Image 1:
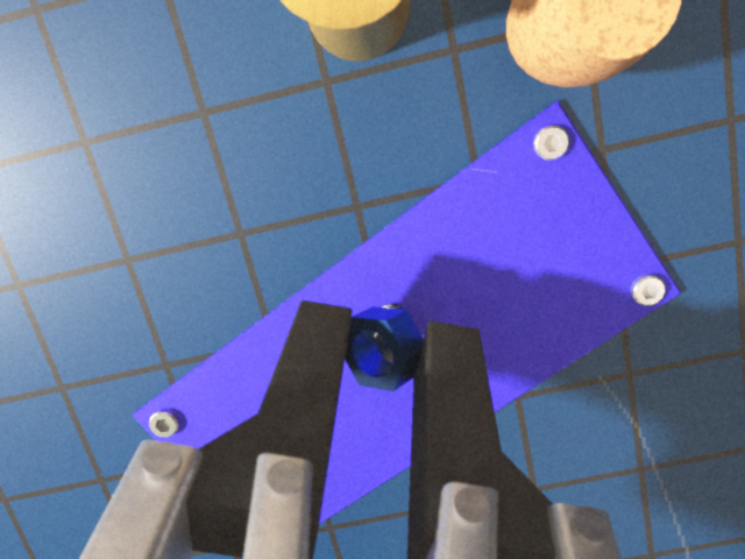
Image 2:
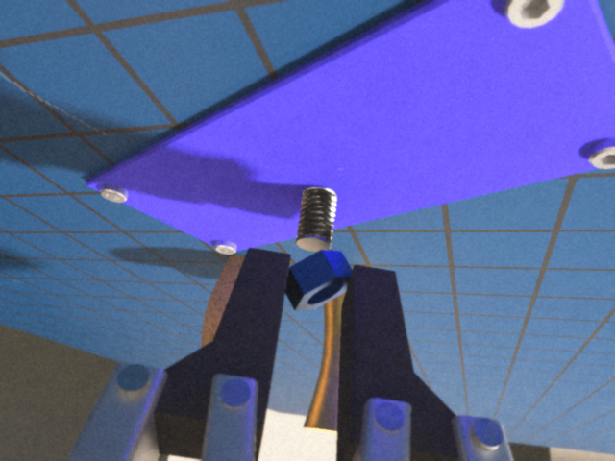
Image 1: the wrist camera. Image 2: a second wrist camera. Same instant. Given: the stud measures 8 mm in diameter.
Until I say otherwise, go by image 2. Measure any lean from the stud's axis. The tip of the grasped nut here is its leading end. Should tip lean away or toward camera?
toward
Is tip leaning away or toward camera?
away
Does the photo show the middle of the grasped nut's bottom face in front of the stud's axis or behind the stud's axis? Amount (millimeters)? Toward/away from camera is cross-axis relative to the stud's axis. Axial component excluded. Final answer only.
2 mm behind
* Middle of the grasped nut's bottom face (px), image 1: [393, 341]
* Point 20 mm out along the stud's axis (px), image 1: [395, 394]
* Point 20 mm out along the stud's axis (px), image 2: [299, 338]
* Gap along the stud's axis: 4 mm
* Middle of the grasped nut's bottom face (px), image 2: [310, 266]
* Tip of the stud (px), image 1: [392, 344]
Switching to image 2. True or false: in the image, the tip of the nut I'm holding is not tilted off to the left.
False
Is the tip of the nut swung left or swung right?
It's swung left.
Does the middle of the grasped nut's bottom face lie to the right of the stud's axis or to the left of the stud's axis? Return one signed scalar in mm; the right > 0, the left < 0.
0
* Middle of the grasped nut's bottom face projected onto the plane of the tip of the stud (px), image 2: [313, 249]
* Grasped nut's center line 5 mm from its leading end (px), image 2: [321, 286]
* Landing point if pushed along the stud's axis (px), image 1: [393, 332]
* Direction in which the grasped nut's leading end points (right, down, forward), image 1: [0.58, -0.24, 0.78]
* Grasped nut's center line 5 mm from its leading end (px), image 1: [378, 350]
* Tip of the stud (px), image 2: [313, 245]
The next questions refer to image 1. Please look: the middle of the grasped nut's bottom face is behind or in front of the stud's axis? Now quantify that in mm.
2 mm in front
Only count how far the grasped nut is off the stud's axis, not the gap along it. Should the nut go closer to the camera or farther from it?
Farther
